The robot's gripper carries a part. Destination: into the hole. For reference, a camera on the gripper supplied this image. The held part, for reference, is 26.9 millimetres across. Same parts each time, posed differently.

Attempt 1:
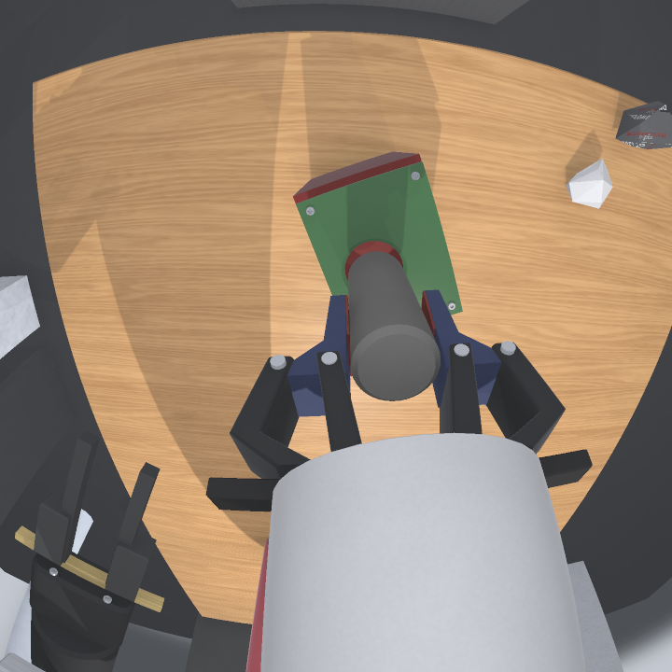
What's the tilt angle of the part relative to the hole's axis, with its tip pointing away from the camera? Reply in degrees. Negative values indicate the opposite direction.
0
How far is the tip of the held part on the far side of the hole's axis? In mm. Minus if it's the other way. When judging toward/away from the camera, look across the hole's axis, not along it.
-0.1
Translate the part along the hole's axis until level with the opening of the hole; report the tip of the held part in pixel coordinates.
x=374, y=270

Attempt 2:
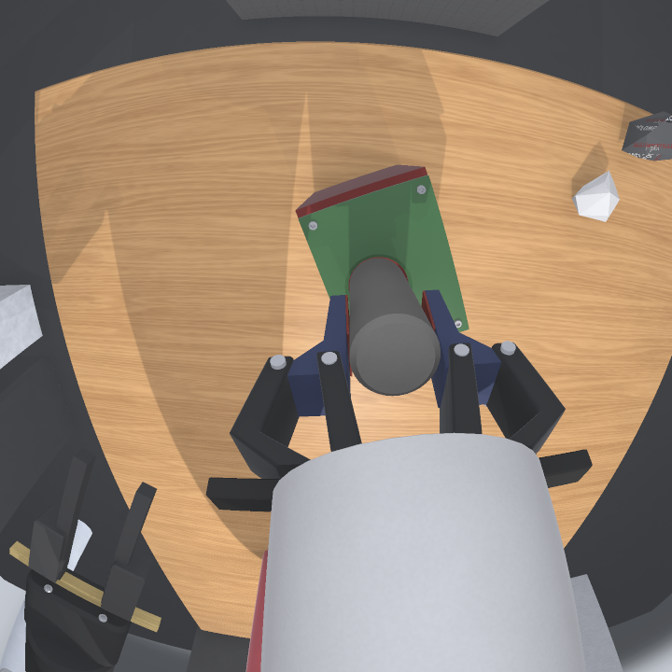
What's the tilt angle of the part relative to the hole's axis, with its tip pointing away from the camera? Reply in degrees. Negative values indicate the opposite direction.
3
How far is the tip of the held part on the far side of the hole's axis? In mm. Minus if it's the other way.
-2.4
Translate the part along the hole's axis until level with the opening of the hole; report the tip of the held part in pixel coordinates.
x=377, y=282

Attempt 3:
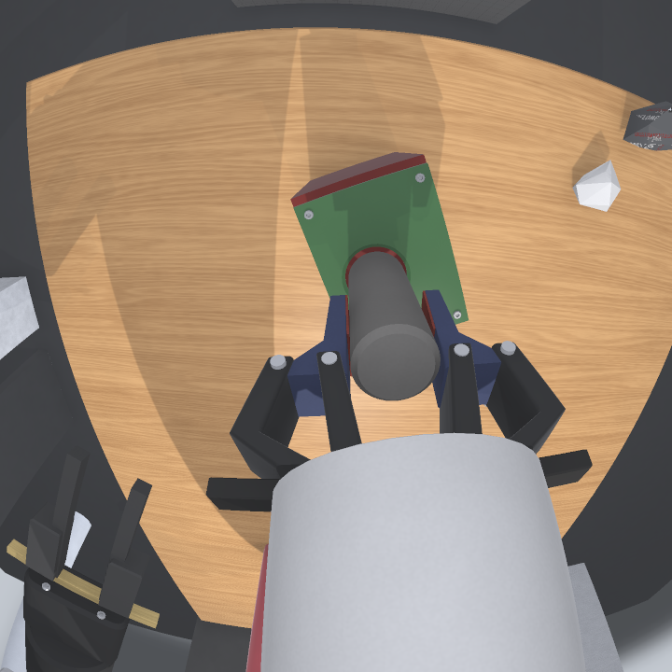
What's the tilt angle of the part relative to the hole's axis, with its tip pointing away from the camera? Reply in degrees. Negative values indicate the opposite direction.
0
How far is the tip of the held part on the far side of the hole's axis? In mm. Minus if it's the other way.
0.0
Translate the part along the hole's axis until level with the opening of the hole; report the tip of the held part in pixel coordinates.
x=376, y=277

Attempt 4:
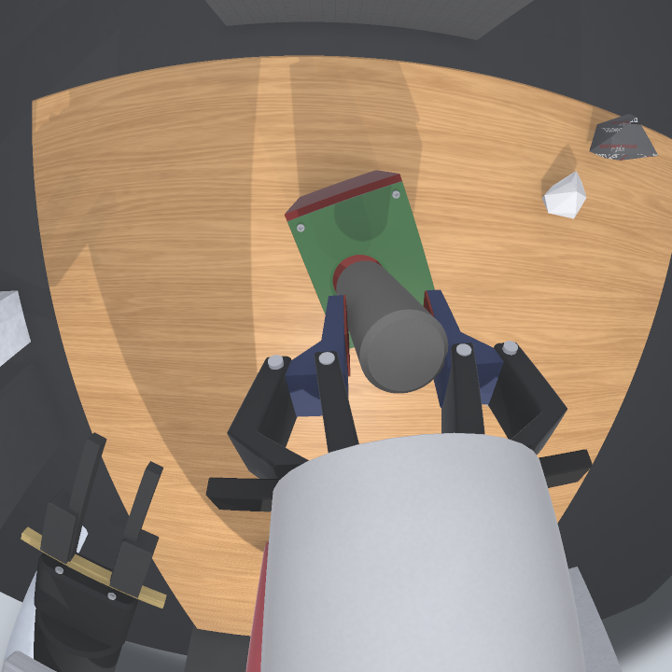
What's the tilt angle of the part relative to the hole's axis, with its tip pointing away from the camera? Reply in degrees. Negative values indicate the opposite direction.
3
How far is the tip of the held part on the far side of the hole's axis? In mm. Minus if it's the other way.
-5.3
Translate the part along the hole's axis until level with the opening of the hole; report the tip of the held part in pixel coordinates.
x=359, y=271
